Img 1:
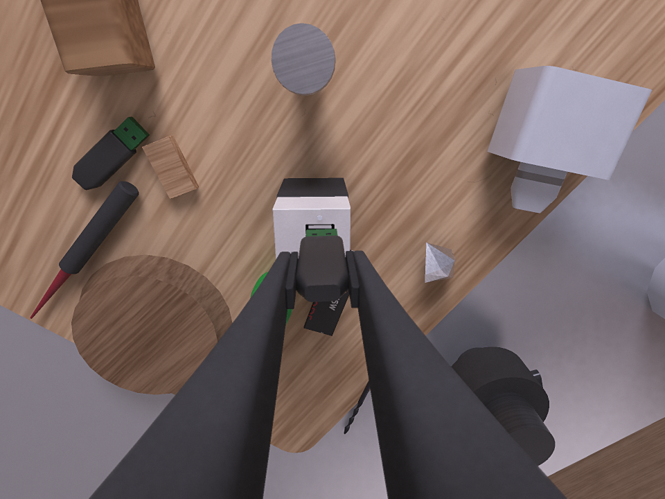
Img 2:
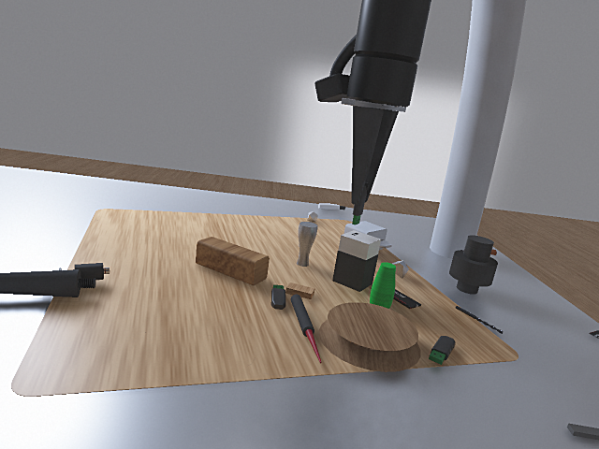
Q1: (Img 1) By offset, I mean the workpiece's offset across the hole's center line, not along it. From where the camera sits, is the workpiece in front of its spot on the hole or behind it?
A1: in front
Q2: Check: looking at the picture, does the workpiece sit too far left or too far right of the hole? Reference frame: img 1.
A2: Too far right
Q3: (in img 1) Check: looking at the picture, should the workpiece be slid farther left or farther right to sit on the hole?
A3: Farther left
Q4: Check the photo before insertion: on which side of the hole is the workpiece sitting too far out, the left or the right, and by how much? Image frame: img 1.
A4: The right, 0.7 mm
